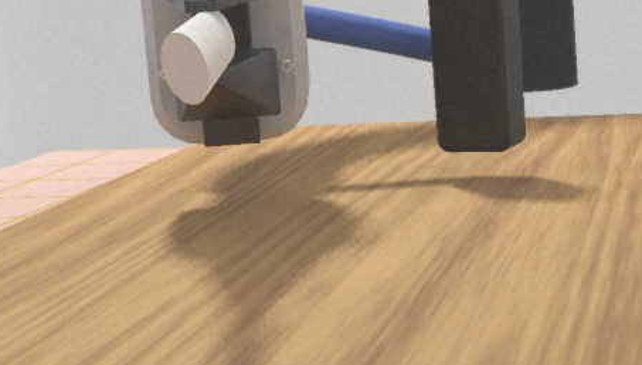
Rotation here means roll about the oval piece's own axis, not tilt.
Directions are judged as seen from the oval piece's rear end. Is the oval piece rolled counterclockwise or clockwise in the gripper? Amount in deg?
clockwise, 14 degrees
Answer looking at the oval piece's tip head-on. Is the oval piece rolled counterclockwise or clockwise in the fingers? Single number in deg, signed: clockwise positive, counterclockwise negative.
-14
